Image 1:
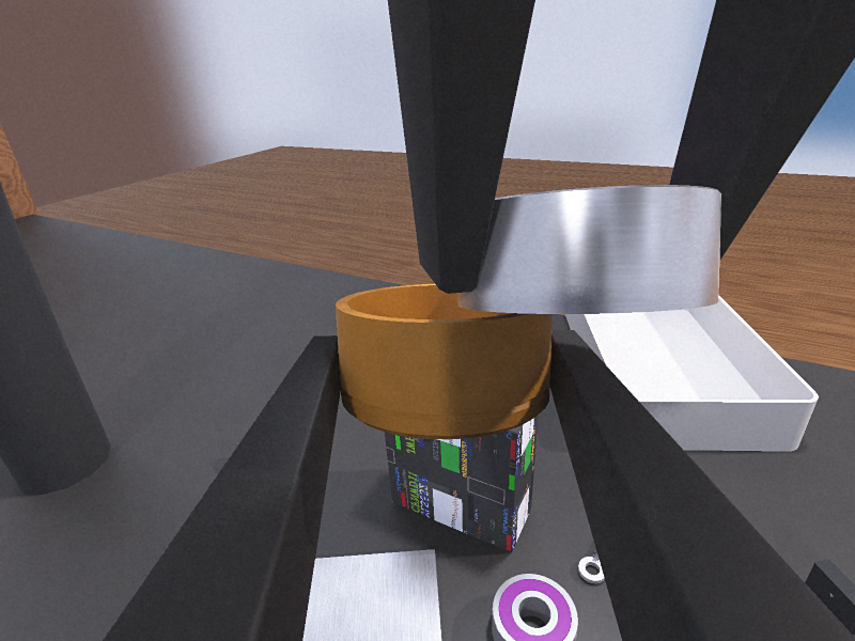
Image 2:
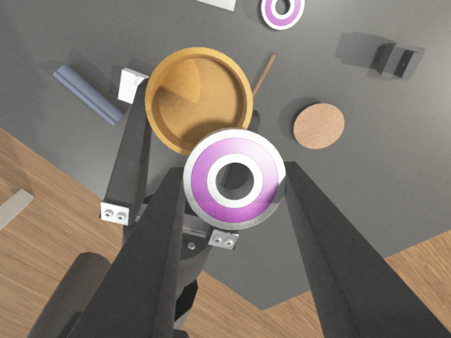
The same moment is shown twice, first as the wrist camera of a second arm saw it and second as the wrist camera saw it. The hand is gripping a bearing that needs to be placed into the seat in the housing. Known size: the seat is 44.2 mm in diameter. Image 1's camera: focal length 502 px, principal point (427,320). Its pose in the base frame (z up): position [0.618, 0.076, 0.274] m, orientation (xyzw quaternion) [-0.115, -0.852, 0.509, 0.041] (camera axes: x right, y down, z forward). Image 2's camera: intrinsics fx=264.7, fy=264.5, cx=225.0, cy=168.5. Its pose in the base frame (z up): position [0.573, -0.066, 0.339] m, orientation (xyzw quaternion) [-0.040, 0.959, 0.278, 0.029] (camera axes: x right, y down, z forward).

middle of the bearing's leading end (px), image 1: (578,301)
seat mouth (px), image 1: (443,299)
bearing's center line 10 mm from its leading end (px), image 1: (578,245)
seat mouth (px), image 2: (199,105)
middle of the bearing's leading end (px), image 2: (232,172)
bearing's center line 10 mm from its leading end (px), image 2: (233,177)
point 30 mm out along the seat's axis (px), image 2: (193,111)
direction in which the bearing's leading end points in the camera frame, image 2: [-0.04, -0.19, 0.98]
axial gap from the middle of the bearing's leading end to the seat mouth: 0.4 cm
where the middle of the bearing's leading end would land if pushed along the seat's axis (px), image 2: (231,170)
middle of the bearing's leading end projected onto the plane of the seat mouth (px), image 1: (577,321)
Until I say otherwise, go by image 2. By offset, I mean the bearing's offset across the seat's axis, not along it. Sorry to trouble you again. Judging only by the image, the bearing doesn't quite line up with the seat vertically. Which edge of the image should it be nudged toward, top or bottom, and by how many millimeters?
Top, 31 mm
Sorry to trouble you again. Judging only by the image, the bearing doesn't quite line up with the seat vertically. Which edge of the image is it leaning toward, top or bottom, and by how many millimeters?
Bottom, 31 mm
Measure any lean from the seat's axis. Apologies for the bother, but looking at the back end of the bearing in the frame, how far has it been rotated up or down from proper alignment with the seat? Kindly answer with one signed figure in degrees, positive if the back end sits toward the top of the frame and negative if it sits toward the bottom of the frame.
+6°
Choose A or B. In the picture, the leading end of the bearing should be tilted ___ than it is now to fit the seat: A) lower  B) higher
B
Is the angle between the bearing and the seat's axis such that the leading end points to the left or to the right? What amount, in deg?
1 degree left
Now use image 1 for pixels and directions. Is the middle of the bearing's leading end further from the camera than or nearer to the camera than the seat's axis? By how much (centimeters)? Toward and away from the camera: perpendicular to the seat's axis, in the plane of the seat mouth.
2.2 cm nearer
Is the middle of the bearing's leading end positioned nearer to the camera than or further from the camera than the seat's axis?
nearer
